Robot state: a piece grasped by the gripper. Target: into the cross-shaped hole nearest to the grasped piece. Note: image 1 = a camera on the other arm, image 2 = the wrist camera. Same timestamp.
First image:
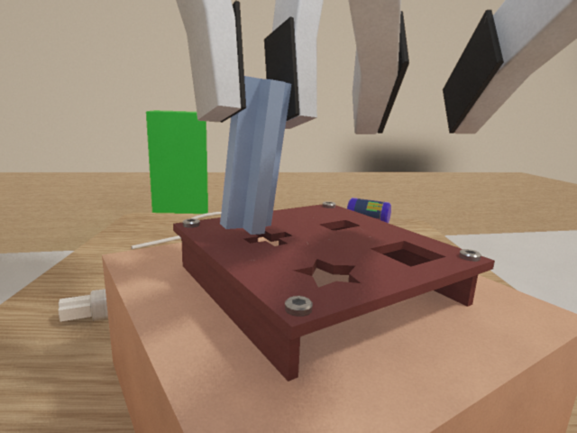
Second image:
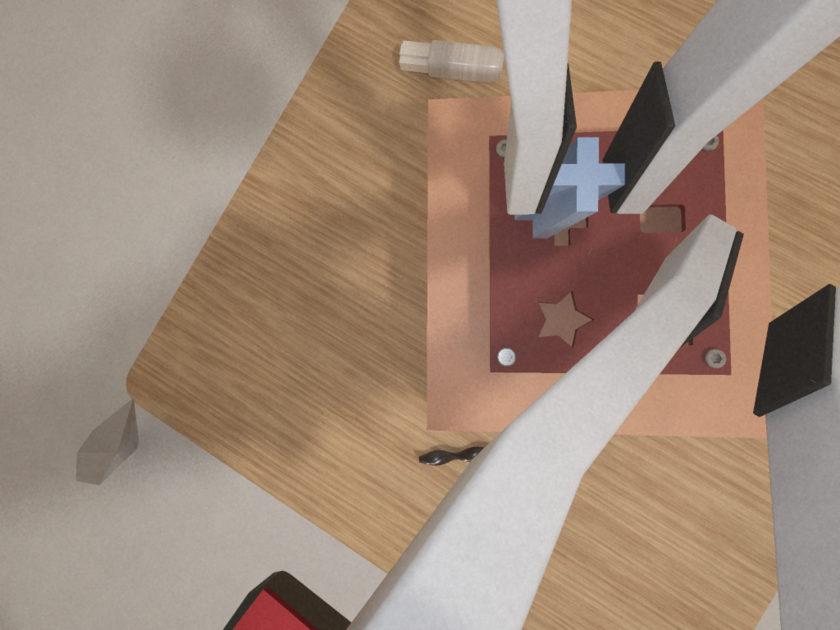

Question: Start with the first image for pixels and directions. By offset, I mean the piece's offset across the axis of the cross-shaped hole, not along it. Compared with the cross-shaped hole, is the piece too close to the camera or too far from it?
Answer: Too close

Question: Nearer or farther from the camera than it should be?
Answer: nearer

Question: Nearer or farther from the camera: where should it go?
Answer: farther

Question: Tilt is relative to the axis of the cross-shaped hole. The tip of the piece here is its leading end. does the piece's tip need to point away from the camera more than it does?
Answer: no

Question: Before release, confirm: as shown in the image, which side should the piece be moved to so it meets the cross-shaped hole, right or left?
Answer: Right

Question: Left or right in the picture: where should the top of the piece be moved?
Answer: Left
